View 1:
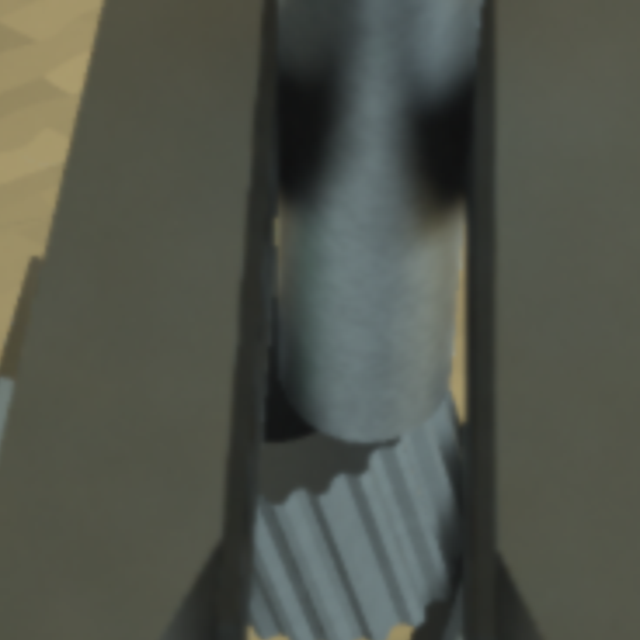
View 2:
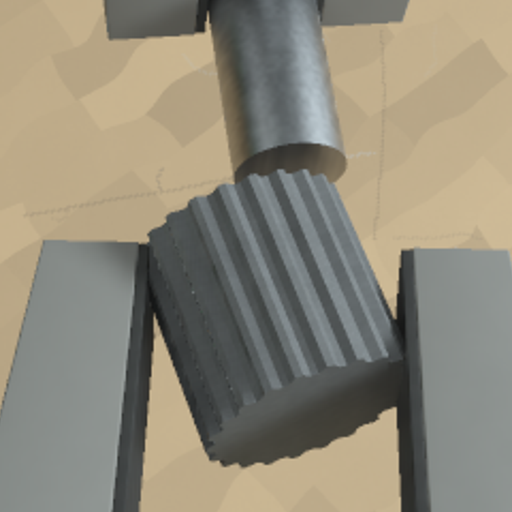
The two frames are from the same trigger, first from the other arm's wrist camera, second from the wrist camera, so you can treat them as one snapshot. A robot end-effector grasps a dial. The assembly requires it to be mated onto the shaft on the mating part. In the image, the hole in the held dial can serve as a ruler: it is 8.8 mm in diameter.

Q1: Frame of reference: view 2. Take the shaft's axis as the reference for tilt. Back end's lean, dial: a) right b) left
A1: a
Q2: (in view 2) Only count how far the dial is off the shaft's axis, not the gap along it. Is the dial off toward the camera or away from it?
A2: away
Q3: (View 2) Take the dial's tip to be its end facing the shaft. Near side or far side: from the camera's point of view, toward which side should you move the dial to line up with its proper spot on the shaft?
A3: Near side
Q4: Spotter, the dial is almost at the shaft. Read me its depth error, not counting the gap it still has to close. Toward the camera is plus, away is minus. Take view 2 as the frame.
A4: -1.0 mm
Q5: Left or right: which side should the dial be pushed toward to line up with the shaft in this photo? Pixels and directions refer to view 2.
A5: right
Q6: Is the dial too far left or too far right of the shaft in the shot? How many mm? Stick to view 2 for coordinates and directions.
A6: Left, 4.5 mm
